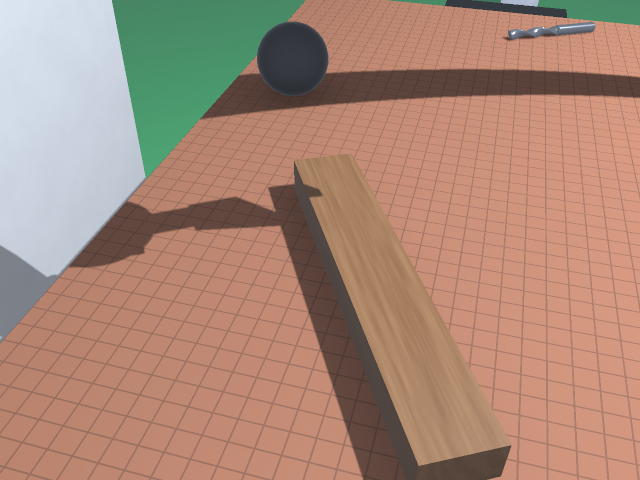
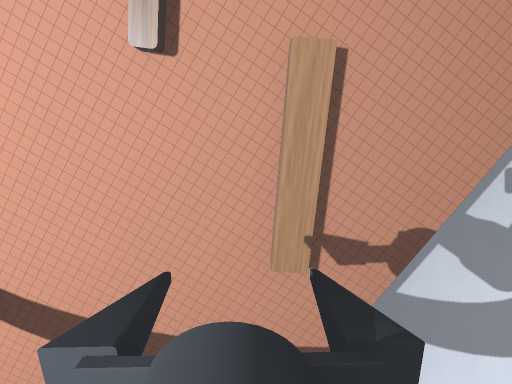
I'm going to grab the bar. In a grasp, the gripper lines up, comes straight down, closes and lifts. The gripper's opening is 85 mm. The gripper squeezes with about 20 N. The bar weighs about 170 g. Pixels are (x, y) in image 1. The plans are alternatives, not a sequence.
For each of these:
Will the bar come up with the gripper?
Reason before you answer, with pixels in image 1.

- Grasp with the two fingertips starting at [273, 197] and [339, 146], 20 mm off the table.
Way in: clear.
The fingers overlap it by 6 mm from their tips.
They meet a corner or a slope.
That's too steep for friction to hold.
Answer: No

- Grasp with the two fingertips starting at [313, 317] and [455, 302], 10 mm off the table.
Way in: clear.
The fingers overlap it by 15 mm from their tips.
Width at the pads: 44 mm
Once gripped, the pads press on it about 5° from head-on.
Weight: about 170 g
Center of mass: [374, 283], 21 mm horizontally from the middle of where it's gripped
The pads can hold that.
Answer: Yes

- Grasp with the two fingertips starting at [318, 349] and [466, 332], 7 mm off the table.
Way in: clear.
The fingers overlap it by 18 mm from their tips.
Width at the pads: 44 mm
Once gripped, the pads press on it head-on.
Weight: about 170 g
Center of mass: [374, 283], 42 mm horizontally from the middle of where it's gripped
The pads can hold that.
Answer: Yes

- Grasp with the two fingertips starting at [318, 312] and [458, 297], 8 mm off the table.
Way in: clear.
The fingers overlap it by 18 mm from their tips.
Width at the pads: 45 mm
Once gripped, the pads press on it about 5° from head-on.
Weight: about 170 g
Center of mass: [374, 283], 15 mm horizontally from the middle of where it's gripped
The pads can hold that.
Answer: Yes

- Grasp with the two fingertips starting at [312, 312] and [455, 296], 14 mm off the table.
Way in: clear.
The fingers overlap it by 11 mm from their tips.
Width at the pads: 44 mm
Once gripped, the pads press on it about 5° from head-on.
Weight: about 170 g
Center of mass: [374, 283], 20 mm horizontally from the middle of where it's gripped
The pads can hold that.
Answer: Yes

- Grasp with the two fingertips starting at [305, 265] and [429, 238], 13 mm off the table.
Way in: clear.
The fingers overlap it by 12 mm from their tips.
Width at the pads: 45 mm
Once gripped, the pads press on it about 5° from head-on.
Weight: about 170 g
Center of mass: [374, 283], 28 mm horizontally from the middle of where it's gripped
The pads can hold that.
Answer: Yes
